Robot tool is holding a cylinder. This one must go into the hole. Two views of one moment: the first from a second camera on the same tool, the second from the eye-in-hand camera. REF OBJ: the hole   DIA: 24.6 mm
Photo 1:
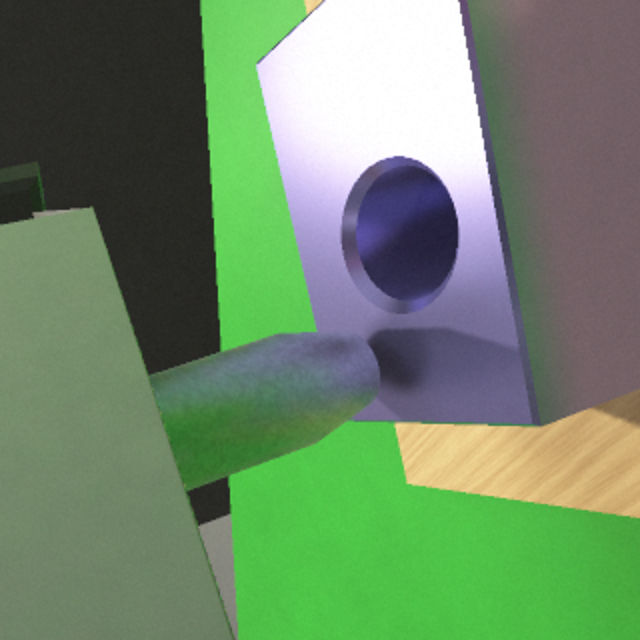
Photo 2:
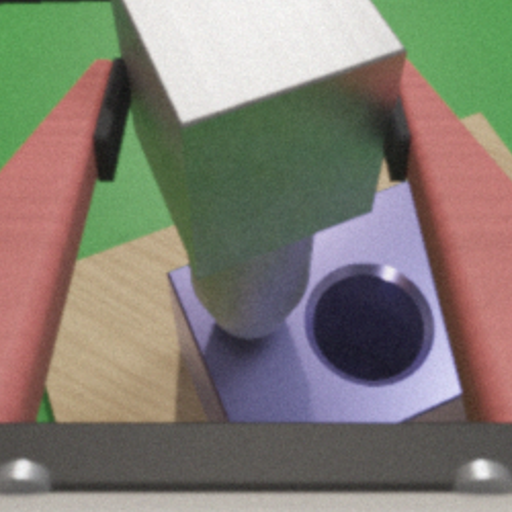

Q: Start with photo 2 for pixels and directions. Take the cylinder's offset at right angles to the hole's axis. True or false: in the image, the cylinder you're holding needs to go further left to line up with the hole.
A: False
